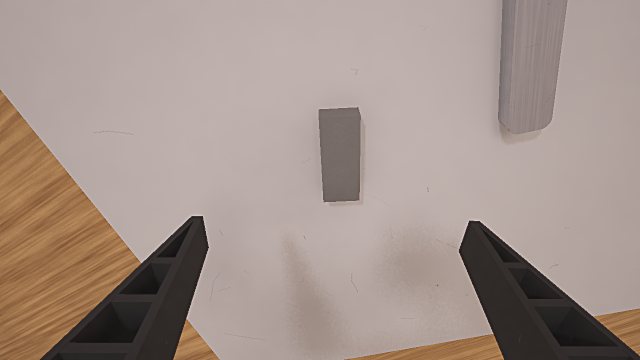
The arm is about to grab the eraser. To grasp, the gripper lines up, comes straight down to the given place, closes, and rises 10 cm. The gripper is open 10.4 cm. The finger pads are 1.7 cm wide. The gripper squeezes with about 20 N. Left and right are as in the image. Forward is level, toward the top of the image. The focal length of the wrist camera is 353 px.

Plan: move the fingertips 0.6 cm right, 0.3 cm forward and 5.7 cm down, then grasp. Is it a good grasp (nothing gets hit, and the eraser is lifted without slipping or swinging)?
No
